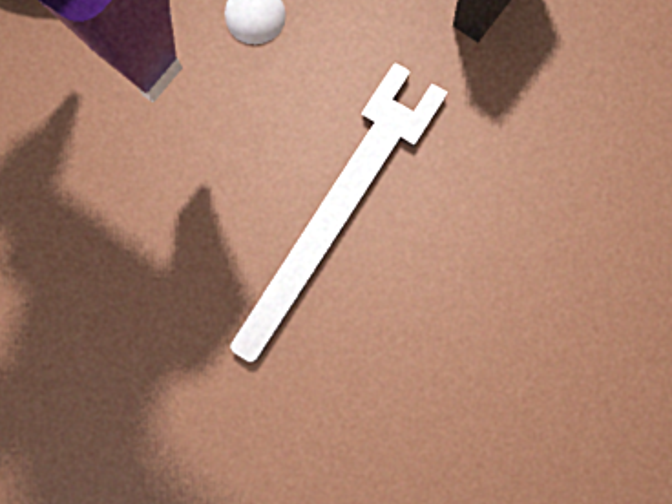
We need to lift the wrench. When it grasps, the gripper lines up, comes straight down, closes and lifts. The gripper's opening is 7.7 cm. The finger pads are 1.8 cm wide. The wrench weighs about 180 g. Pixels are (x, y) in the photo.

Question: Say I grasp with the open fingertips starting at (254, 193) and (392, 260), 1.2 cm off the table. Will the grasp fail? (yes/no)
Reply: yes
